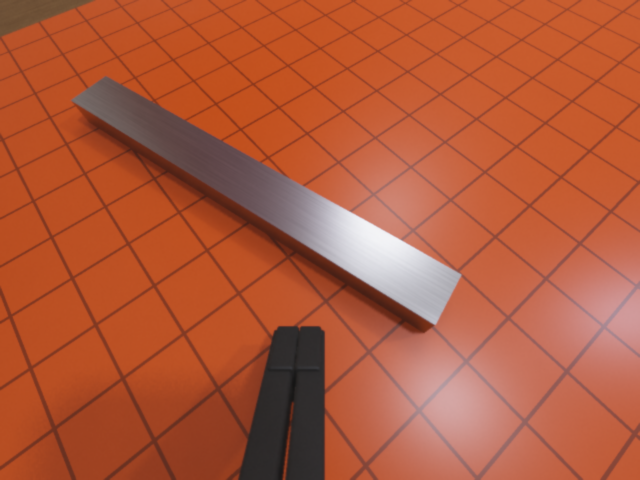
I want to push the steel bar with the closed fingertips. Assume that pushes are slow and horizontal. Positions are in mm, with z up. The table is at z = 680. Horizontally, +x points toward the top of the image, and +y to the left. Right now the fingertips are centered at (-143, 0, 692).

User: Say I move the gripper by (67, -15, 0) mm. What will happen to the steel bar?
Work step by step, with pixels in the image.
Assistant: The push goes from (299, 341) to (335, 198).
In the image, it goes mostly up.
The center of mass is at (239, 183). Projected to the push's height, it's at (237, 179).
The push's line passes right of the center of mass.
Pushing up, right of the center of mass, turns it counterclockwise.
Answer: It slides, and turns counterclockwise by about 20° (seen from above).

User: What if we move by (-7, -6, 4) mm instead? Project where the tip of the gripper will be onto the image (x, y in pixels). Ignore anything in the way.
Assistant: (315, 360)
